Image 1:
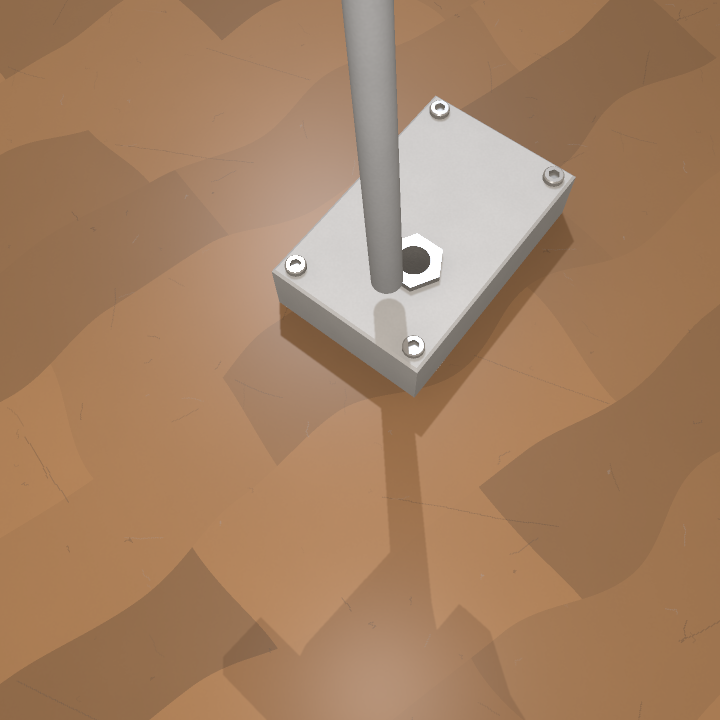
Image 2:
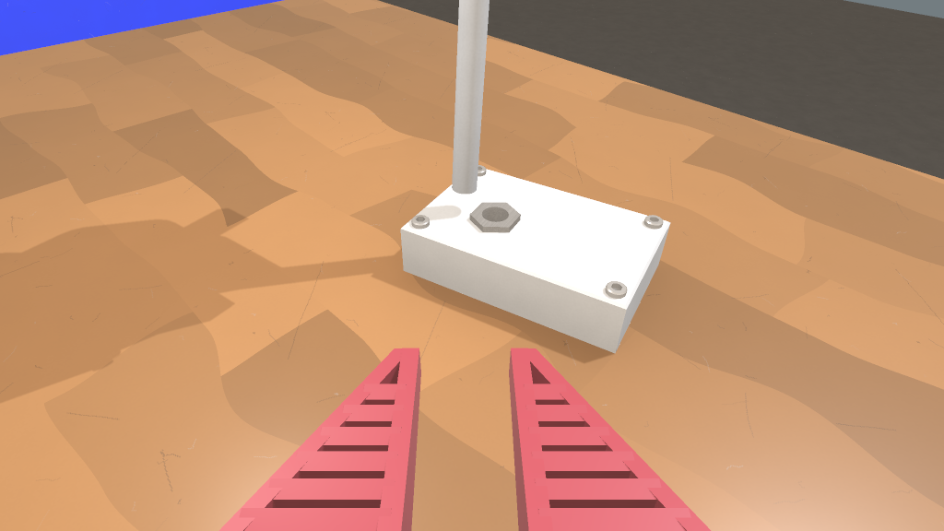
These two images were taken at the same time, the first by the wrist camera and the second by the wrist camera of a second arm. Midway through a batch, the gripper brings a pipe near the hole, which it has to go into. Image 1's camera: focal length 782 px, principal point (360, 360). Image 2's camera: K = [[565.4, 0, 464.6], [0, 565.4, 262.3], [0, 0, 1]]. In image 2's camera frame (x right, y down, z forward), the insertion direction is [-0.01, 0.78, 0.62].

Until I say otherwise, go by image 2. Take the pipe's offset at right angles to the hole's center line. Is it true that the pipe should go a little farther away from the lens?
No
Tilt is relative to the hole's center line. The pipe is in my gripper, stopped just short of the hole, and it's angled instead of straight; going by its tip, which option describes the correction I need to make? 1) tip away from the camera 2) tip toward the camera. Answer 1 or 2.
1
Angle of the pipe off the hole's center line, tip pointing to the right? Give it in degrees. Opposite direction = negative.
-2
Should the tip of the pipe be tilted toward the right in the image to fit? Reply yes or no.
yes
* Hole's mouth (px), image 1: (413, 260)
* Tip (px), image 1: (386, 279)
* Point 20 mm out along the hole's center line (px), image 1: (416, 224)
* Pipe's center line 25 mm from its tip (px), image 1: (383, 230)
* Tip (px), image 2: (464, 188)
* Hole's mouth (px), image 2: (495, 214)
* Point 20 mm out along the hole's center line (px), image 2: (497, 167)
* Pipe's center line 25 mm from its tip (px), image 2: (467, 125)
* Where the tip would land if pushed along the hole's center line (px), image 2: (464, 204)
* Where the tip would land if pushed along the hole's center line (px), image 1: (386, 291)
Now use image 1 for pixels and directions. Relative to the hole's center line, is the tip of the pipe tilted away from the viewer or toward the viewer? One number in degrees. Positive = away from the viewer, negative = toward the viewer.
-2
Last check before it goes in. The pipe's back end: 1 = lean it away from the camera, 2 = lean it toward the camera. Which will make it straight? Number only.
2
